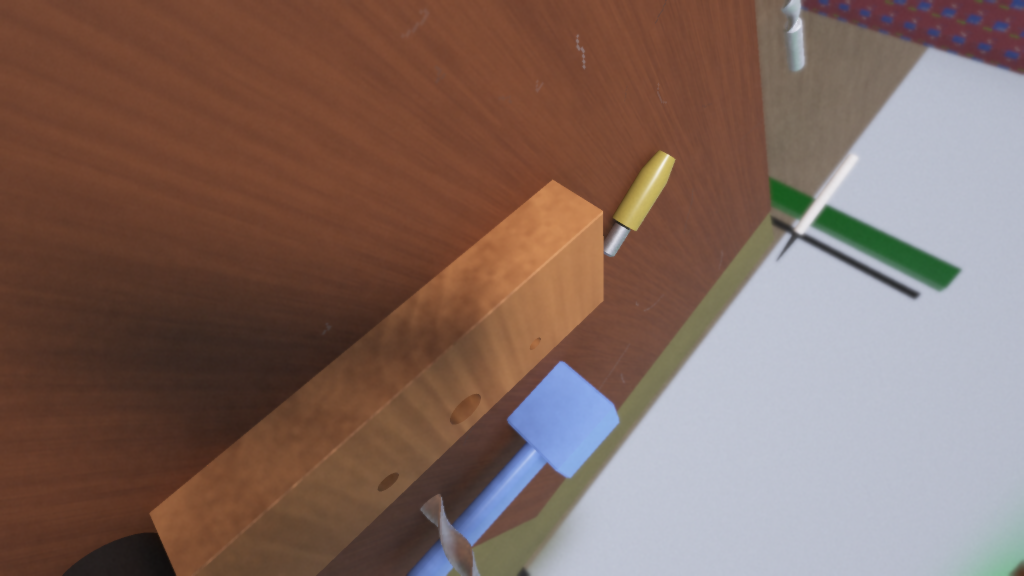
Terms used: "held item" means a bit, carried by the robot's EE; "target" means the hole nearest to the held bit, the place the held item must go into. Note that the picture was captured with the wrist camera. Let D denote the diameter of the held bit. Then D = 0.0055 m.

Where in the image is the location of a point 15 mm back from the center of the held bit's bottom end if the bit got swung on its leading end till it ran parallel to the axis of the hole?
[473, 555]
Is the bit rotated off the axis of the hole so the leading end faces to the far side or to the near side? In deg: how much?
far side, 9 degrees
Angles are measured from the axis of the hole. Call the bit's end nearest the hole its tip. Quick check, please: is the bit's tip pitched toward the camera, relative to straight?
No
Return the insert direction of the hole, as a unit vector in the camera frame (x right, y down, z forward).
[-0.68, -0.56, 0.48]
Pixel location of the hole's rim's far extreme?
[391, 485]
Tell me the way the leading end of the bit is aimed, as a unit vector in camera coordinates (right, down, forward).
[-0.56, -0.53, 0.64]
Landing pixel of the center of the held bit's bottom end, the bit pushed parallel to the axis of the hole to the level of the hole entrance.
[402, 466]
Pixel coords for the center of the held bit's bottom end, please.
[430, 502]
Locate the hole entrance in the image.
[388, 481]
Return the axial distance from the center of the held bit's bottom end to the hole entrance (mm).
11.3 mm
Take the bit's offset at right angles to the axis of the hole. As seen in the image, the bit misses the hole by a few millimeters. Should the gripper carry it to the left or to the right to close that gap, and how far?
To the left, 4.5 mm
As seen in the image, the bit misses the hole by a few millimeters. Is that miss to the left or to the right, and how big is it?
To the right, 4.5 mm
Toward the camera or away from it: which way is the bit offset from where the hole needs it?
Toward
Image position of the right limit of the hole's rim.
[398, 473]
